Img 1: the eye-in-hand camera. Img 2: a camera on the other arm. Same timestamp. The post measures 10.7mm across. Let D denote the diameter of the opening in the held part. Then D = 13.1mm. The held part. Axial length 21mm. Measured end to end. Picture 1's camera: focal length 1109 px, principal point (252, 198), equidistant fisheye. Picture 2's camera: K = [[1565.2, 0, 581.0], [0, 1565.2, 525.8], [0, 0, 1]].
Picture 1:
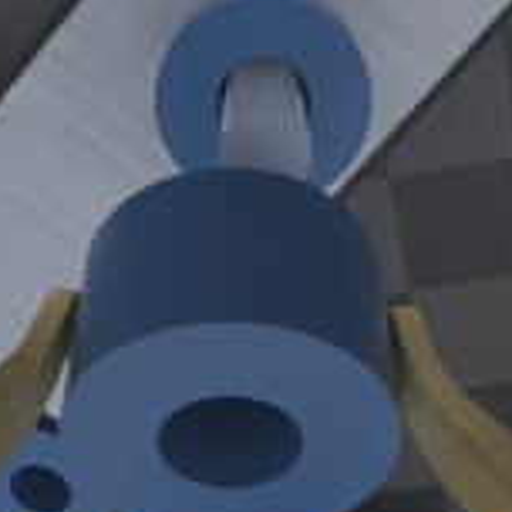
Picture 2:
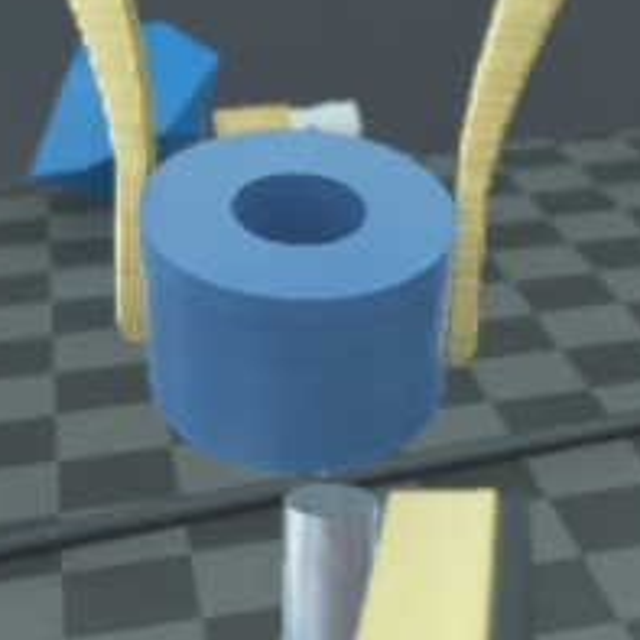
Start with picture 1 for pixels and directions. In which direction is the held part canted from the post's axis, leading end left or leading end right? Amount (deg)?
Left, 0.9°
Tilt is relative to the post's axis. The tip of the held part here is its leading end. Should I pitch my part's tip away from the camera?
Yes.
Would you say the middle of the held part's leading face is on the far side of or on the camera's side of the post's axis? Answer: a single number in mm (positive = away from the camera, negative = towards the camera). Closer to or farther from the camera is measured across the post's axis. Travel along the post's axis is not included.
9.2
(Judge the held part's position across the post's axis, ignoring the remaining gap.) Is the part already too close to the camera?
No
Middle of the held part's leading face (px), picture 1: (232, 284)
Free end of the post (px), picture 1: (265, 154)
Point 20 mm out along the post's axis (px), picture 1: (266, 207)
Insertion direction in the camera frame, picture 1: [0.00, -0.30, 0.95]
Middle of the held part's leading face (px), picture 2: (298, 380)
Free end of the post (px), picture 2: (331, 500)
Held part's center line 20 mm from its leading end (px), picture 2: (299, 218)
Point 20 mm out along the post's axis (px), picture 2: (337, 333)
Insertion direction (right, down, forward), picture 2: [-0.09, 0.92, 0.38]
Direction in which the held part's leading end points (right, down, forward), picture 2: [-0.13, 0.73, 0.67]
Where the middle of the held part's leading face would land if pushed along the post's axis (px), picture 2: (295, 529)
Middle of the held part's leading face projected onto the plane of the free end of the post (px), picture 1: (235, 230)
